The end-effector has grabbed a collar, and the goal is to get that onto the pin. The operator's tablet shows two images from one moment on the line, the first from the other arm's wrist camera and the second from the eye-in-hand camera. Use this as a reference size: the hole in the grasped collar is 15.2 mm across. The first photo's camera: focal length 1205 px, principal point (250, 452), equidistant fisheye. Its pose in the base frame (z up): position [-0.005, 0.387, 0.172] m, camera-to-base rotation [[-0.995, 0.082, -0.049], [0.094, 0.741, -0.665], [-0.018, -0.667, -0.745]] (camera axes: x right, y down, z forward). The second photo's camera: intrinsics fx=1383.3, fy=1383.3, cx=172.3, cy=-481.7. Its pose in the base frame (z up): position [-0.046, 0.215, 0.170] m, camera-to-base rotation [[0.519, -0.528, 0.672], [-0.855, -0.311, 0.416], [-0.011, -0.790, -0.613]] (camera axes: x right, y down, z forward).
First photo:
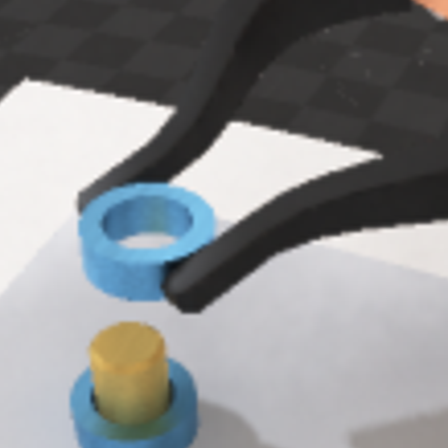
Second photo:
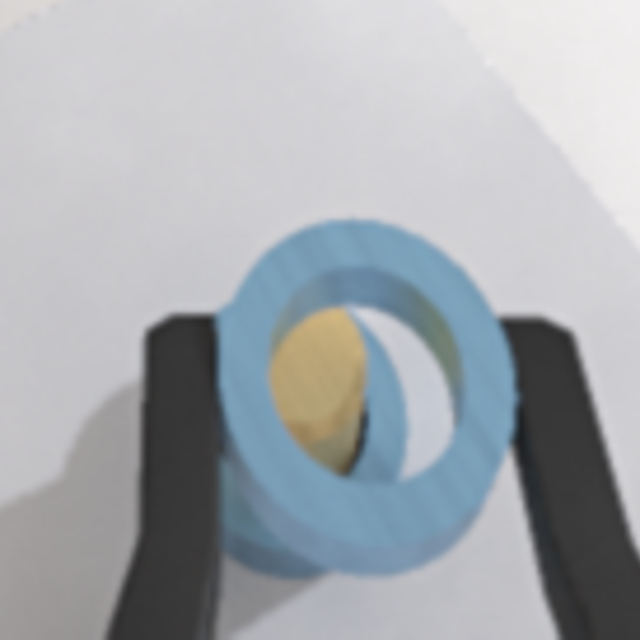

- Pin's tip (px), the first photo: (126, 343)
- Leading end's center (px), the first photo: (149, 260)
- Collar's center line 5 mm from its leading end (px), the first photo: (147, 236)
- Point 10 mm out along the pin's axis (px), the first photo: (121, 299)
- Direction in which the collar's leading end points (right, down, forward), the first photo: [-0.01, 0.68, 0.73]
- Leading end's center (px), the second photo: (358, 406)
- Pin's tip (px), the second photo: (295, 355)
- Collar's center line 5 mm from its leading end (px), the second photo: (362, 384)
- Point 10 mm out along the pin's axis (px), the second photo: (300, 307)
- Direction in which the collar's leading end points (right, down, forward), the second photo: [0.01, 0.77, 0.64]
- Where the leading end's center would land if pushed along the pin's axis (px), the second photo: (348, 460)
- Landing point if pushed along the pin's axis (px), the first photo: (154, 311)
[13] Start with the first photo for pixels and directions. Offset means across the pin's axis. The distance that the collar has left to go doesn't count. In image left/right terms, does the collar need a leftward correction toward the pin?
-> Yes
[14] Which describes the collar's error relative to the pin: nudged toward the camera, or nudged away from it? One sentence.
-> It's nudged away from the camera.
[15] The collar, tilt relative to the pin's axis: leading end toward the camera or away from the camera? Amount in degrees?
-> Toward, 1°
